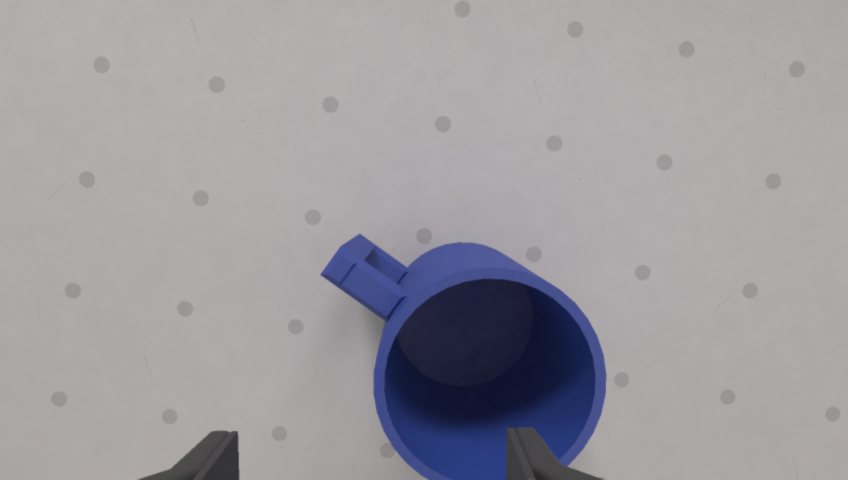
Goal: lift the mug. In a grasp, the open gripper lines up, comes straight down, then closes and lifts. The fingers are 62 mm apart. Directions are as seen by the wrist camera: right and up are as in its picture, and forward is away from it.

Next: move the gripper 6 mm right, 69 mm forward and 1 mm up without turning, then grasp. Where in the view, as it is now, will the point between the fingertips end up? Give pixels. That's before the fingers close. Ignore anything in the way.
[407, 379]

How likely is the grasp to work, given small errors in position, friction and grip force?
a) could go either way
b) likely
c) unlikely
b

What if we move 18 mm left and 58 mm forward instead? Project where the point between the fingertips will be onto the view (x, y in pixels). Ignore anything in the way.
[335, 390]

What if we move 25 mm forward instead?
[381, 420]

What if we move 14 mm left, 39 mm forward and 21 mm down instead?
[338, 477]
